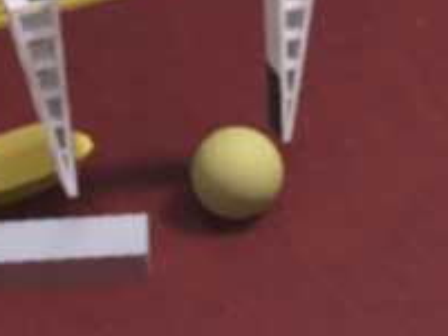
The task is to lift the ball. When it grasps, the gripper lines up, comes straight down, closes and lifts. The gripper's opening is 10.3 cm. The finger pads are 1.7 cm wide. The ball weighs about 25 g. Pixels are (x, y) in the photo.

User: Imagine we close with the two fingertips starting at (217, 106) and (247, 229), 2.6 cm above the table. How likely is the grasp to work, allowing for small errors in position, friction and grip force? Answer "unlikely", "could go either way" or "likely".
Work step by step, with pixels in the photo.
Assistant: Way in: clear.
The fingers overlap it by 1.7 cm from their tips.
Width at the pads: 4.1 cm
Once gripped, the pads press on it about 10° from head-on.
Weight: about 25 g
Center of mass: (236, 173), 0.2 cm horizontally from the middle of where it's gripped
The pads can hold that.
Answer: likely
